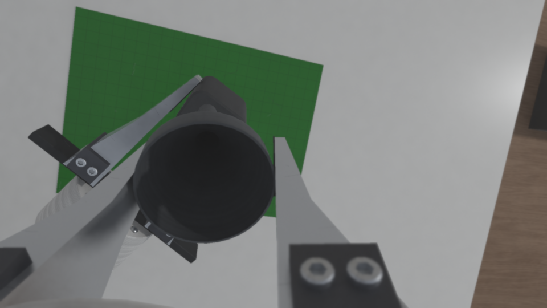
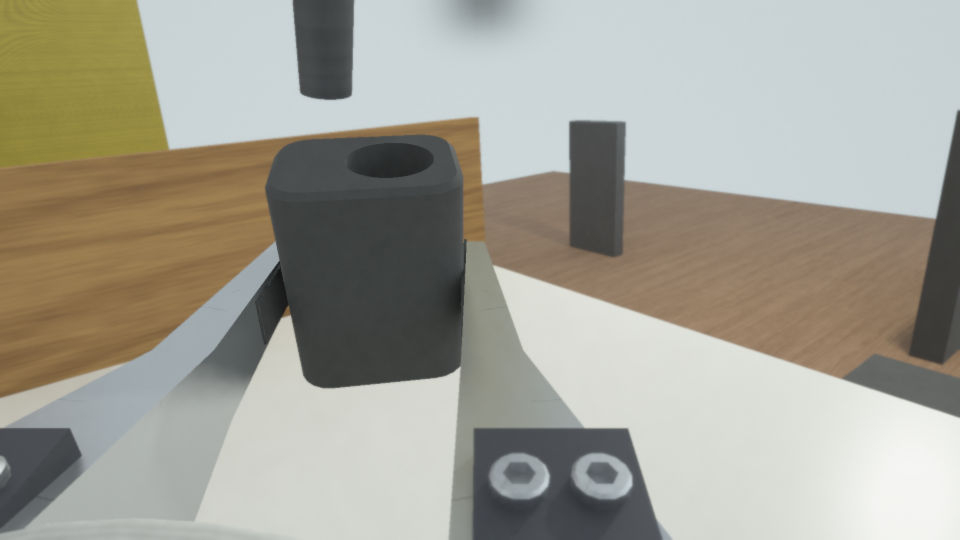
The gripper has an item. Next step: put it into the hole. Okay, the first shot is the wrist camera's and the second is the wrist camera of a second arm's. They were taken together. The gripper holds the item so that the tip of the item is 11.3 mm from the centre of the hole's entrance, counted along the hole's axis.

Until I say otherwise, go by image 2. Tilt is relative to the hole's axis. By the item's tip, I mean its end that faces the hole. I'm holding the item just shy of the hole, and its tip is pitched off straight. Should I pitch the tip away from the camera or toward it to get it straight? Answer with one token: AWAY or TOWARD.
AWAY
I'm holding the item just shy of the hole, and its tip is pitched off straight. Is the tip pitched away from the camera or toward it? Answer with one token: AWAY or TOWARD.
TOWARD
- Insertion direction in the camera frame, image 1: [-0.07, -0.40, 0.91]
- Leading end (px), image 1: [207, 113]
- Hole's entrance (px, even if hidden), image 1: [217, 129]
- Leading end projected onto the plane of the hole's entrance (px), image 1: [209, 107]
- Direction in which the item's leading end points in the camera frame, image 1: [-0.17, -0.42, 0.89]
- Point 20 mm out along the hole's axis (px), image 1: [214, 141]
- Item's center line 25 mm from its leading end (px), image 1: [207, 129]
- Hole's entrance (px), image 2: [389, 159]
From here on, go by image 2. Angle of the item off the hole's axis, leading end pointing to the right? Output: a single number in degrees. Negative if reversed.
-5.5
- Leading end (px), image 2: [326, 92]
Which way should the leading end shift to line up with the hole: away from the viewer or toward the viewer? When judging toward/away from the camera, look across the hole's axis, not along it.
Toward
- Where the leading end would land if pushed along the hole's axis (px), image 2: [333, 147]
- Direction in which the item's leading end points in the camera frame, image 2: [-0.10, 0.85, 0.51]
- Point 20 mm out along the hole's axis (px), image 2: [382, 55]
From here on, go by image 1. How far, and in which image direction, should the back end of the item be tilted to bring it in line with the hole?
5.9° to the left
